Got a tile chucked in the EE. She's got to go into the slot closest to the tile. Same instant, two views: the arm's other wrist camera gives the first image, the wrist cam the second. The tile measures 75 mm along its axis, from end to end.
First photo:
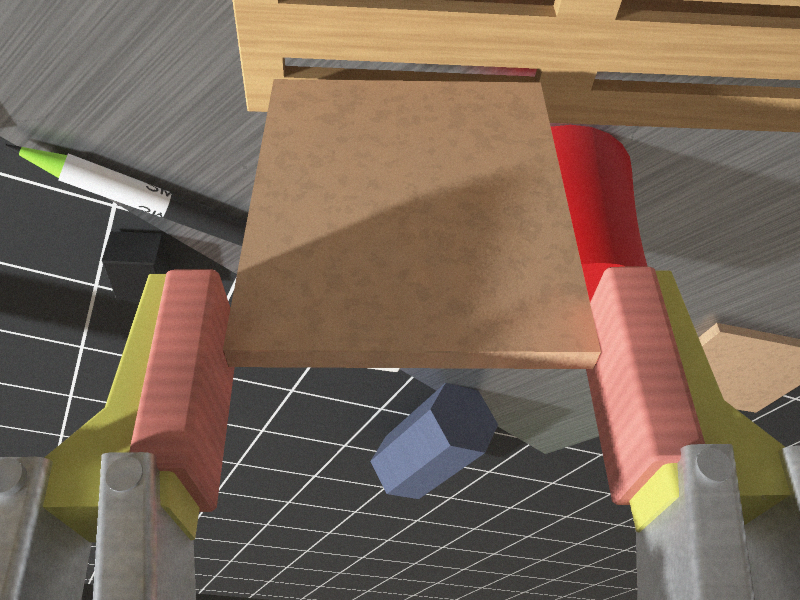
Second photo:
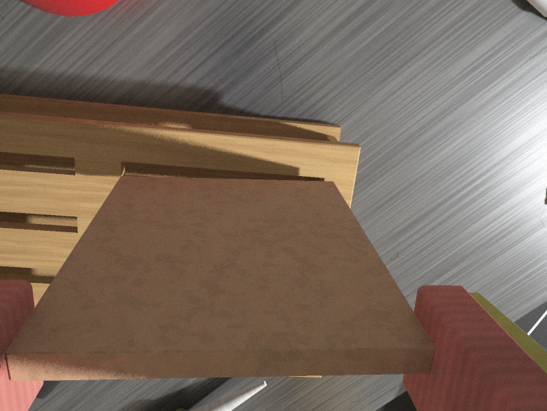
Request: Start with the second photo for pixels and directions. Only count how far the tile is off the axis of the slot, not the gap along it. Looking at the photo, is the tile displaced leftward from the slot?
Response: No
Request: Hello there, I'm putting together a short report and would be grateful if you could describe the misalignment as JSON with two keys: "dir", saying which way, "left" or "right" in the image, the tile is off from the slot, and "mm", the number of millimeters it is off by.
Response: {"dir": "right", "mm": 2}
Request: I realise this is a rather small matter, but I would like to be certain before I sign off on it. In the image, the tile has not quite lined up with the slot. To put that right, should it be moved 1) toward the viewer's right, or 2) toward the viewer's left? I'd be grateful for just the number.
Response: 2
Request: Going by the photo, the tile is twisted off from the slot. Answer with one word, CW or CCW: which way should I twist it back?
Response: CW
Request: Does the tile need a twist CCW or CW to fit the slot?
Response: It needs a 3° twist CW.
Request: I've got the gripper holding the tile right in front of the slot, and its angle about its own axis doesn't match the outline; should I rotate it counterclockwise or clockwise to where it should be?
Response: Rotate it 3° clockwise.
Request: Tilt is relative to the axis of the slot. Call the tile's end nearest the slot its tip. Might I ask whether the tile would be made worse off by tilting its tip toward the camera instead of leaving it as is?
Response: Yes
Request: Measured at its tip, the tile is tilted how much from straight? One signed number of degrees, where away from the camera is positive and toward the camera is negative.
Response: -2°
